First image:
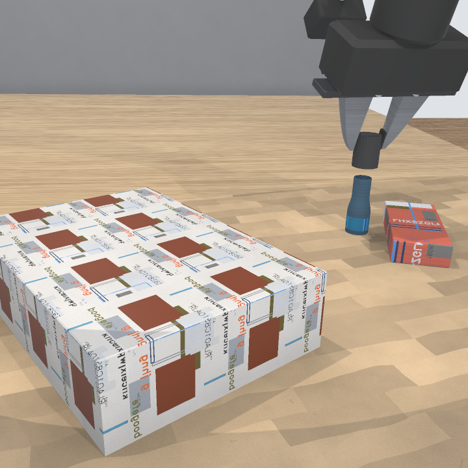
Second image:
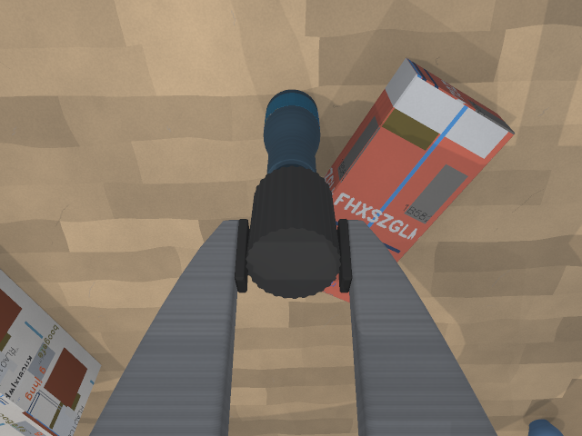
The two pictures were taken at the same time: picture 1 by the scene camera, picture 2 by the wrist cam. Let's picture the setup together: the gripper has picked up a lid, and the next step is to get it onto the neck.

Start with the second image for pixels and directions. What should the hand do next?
It's lined up and straight, so guide it straight on.
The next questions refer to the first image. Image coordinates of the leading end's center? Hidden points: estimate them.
x=364, y=166
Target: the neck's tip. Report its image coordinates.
x=362, y=177
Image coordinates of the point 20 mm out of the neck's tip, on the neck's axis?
x=365, y=155
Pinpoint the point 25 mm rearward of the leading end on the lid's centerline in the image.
x=368, y=138
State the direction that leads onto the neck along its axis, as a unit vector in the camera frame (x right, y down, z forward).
[-0.02, 0.93, 0.38]
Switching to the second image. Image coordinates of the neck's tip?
x=291, y=182
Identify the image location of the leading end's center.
x=293, y=200
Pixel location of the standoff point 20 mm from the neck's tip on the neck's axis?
x=291, y=219
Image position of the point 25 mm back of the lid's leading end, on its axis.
x=293, y=255
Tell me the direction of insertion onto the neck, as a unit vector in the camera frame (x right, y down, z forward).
[0.00, -0.59, 0.80]
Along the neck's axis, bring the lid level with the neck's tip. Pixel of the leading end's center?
x=293, y=182
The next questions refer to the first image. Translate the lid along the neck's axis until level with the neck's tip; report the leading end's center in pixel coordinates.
x=363, y=177
